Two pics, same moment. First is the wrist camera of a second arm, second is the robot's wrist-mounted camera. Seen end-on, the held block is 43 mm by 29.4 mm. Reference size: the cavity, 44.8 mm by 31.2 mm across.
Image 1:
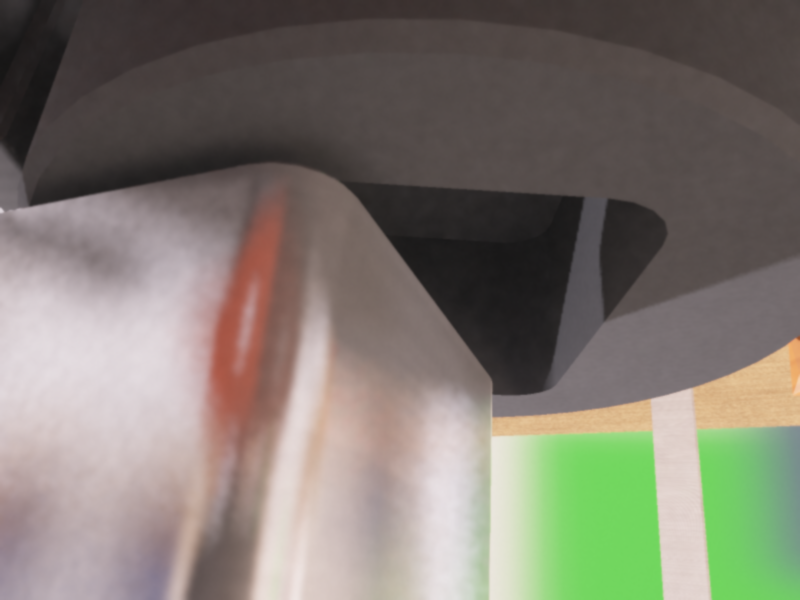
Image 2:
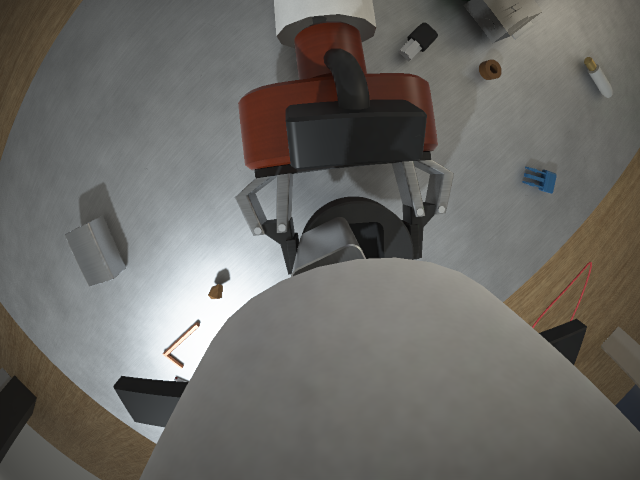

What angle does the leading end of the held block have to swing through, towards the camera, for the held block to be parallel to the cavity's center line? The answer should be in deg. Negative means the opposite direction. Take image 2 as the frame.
+0.9

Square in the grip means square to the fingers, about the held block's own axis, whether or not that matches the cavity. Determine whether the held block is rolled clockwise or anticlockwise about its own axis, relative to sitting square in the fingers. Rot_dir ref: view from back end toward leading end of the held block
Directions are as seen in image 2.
anticlockwise

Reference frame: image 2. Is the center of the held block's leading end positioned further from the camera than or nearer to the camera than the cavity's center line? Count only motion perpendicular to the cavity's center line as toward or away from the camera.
nearer

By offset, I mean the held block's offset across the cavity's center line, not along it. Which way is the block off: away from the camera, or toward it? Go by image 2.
toward

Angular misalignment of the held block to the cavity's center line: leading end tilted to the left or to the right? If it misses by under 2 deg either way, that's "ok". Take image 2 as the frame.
ok

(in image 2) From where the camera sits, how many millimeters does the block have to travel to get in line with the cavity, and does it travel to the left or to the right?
12.2 mm, to the right

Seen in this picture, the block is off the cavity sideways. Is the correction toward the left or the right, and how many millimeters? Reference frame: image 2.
Toward the right, 12.2 mm

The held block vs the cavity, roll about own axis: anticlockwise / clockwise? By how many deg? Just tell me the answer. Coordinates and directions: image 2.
anticlockwise, 22.0 deg

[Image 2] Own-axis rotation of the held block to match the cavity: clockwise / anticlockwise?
clockwise
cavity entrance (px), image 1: (433, 321)
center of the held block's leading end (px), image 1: (285, 319)
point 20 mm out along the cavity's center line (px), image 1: (423, 542)
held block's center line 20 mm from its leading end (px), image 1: (248, 557)
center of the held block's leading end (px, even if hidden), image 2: (336, 257)
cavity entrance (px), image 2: (358, 259)
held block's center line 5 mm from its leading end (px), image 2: (336, 260)
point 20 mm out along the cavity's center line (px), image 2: (364, 272)
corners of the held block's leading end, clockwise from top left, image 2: (298, 236), (342, 215), (372, 276), (330, 296)
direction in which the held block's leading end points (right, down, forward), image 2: [-0.01, -0.25, 0.97]
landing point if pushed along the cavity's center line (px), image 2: (336, 256)
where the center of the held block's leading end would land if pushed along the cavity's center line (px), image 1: (289, 297)

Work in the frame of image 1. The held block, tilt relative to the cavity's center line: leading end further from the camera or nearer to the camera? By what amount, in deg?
further, 0.9 deg
